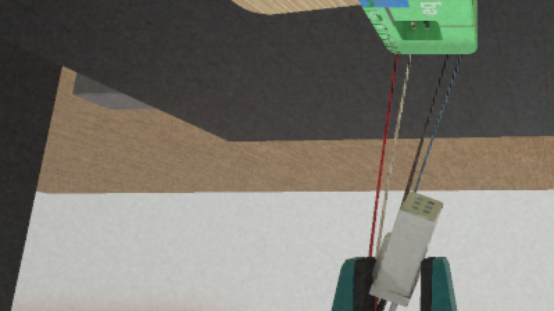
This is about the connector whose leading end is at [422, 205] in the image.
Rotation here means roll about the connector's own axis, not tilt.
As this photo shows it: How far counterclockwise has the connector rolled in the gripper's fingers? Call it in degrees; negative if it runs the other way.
-4.2
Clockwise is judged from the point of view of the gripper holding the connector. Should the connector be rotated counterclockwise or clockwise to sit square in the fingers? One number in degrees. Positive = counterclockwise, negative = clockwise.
-4.2
